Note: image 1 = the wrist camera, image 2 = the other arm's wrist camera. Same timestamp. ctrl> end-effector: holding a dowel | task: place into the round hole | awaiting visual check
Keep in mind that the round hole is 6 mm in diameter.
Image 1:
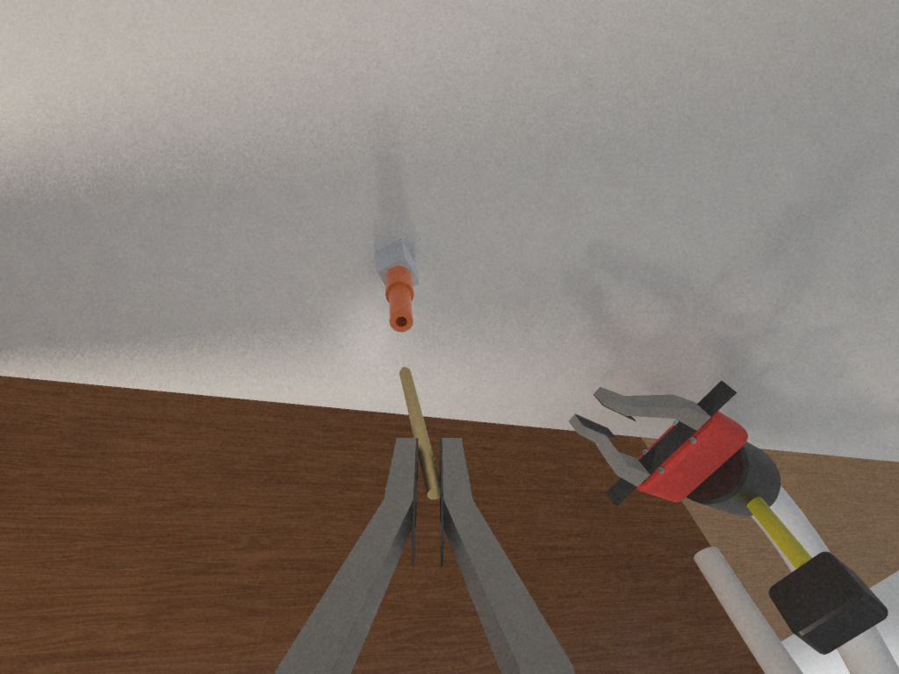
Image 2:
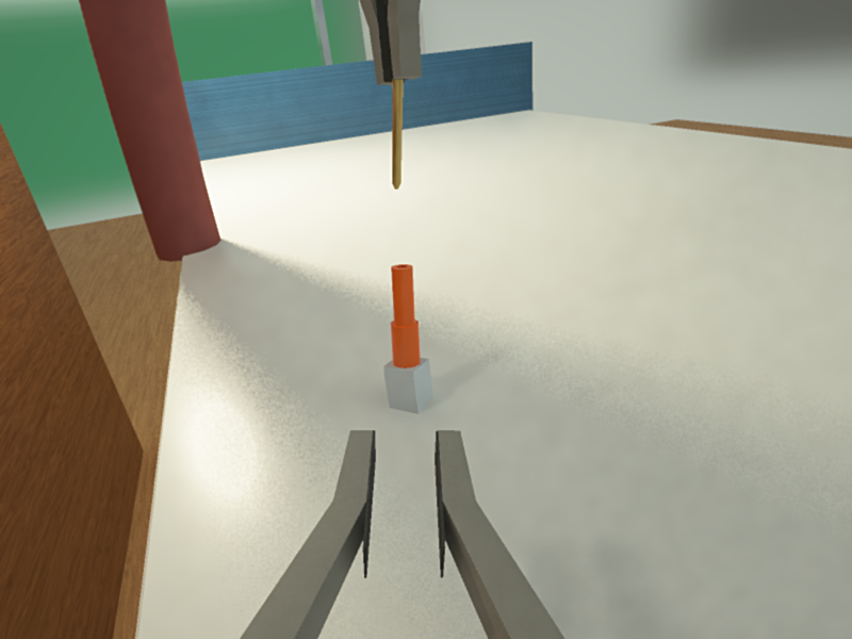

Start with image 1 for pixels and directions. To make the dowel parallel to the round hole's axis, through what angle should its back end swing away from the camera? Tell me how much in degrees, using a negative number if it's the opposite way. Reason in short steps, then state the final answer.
Tip at (404, 368)
50 mm back along its center line: (423, 446)
If it were straight, that would be at (408, 448)
The difference has a component of 0.8 px towards the camera
At about 2.13 px/mm, that's 0.8 / 2.13 = 0.4 mm
Its back end leans asin(0.4 / 50) = 0° that way
So: 0
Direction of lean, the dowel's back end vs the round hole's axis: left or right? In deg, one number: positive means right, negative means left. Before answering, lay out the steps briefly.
Tip at (404, 368)
50 mm back along its center line: (423, 446)
If it were straight, that would be at (408, 448)
The difference has a component of 14.7 px right
At about 2.87 px/mm, that's 14.7 / 2.87 = 5.1 mm
Its back end leans asin(5.1 / 50) = 6° that way, so its tip points left
So: 6
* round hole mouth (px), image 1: (401, 321)
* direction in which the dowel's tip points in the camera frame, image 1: [-0.21, -0.49, 0.84]
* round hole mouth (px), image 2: (401, 266)
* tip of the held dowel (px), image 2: (396, 189)
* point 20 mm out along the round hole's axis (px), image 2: (400, 230)
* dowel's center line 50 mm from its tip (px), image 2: (397, 85)
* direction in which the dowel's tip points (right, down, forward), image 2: [-0.04, 0.92, 0.40]
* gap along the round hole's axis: 42.0 mm
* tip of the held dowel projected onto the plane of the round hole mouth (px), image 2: (400, 267)
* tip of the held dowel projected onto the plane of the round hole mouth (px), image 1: (401, 323)
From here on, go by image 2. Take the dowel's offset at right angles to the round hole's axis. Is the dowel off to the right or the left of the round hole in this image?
The left
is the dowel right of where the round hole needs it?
no
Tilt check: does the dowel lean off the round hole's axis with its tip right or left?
left
